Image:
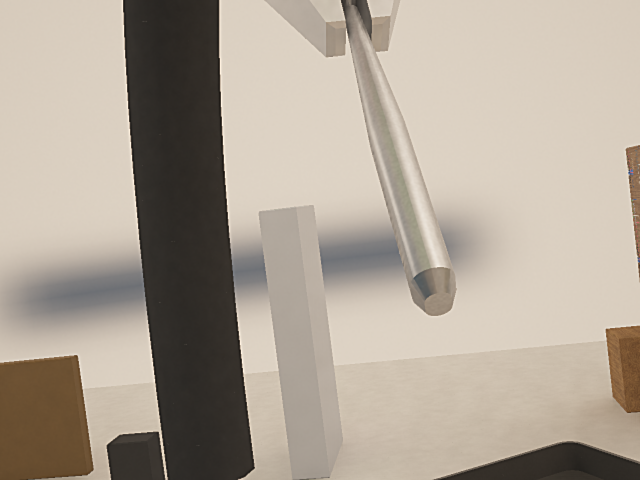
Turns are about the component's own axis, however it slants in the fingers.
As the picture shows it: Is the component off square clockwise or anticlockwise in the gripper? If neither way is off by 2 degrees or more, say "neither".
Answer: anticlockwise
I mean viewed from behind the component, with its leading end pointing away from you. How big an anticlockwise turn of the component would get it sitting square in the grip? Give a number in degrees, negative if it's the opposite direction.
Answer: 10
